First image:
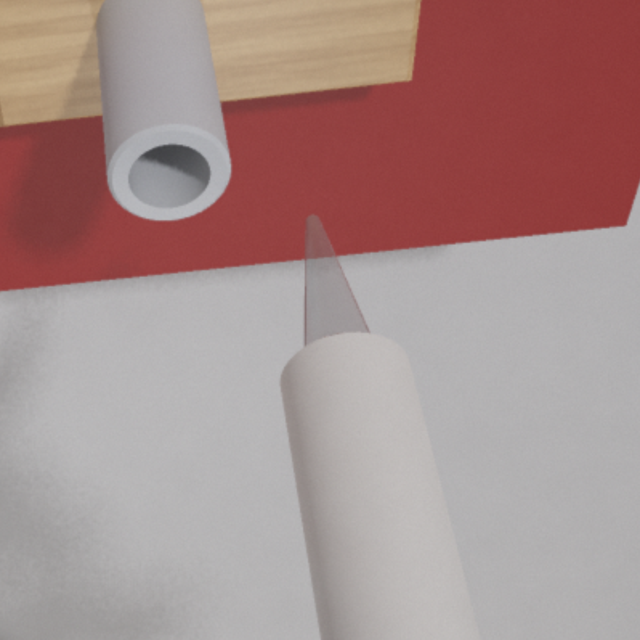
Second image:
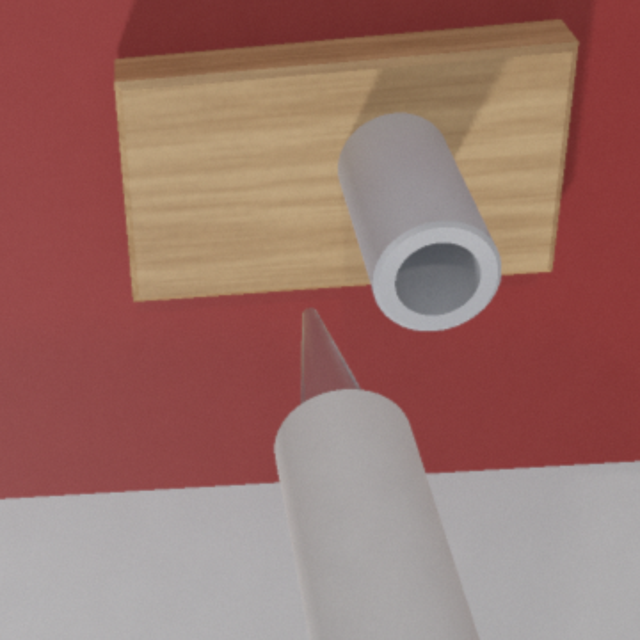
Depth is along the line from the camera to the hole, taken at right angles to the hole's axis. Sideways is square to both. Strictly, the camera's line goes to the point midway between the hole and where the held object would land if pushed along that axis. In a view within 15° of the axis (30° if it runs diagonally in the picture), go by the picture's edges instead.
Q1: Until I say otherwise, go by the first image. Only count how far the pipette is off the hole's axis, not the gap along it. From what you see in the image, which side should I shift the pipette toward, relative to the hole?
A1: The left
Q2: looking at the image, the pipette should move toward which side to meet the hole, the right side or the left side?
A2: the left side
